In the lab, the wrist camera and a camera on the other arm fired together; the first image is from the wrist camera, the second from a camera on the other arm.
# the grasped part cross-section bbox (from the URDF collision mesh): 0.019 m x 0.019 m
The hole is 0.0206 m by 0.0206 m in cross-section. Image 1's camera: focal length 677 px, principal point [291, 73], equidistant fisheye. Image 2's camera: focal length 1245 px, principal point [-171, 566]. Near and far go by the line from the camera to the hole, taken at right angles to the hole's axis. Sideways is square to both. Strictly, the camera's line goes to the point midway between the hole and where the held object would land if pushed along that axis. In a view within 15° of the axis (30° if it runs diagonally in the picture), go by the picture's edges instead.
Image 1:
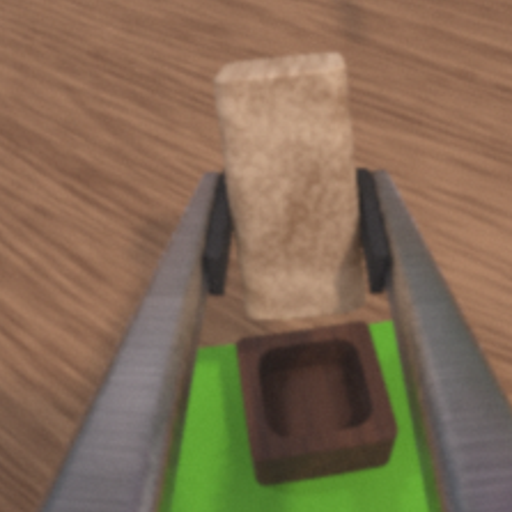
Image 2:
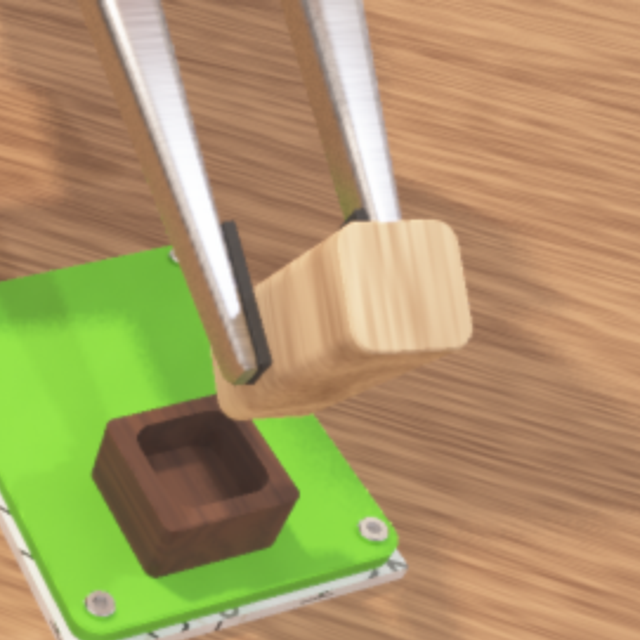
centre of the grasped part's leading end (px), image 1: [306, 290]
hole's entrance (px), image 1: [313, 386]
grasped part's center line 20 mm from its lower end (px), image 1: [292, 176]
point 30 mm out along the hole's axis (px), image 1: [315, 301]
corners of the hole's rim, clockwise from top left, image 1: [254, 350], [354, 335], [377, 423], [268, 440]
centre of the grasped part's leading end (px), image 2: [263, 363]
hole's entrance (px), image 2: [202, 457]
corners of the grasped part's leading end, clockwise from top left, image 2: [204, 311], [306, 306], [323, 415], [219, 421]
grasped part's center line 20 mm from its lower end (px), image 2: [332, 325]
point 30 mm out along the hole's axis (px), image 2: [251, 344]
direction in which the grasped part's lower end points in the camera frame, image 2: [-0.19, 0.13, 0.97]
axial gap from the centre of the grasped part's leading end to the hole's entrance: 28.7 mm
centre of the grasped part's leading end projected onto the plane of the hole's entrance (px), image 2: [215, 470]
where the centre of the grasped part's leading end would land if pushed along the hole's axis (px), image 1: [305, 372]
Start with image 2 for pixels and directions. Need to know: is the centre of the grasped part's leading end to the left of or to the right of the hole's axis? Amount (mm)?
right, 3.1 mm
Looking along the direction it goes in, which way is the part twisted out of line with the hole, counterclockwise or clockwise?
It's twisted 8.9° clockwise out of line.
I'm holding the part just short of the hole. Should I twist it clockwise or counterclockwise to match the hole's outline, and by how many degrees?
Counterclockwise, 8.9 degrees.
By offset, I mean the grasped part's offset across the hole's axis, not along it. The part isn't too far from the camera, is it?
No, it isn't.
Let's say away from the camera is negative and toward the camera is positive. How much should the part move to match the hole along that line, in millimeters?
-1.7 mm
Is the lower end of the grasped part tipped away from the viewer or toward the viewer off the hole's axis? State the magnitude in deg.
away, 19.6°
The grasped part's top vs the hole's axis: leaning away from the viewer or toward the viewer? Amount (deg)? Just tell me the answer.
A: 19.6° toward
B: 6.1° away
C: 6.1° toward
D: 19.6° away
A
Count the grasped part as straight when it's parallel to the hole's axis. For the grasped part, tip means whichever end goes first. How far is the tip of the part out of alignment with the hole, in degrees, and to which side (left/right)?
20.4 degrees, left
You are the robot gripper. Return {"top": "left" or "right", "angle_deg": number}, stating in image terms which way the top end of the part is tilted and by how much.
{"top": "right", "angle_deg": 20.4}
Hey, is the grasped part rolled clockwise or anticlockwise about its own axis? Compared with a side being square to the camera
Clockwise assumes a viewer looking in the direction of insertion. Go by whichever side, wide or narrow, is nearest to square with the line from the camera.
clockwise
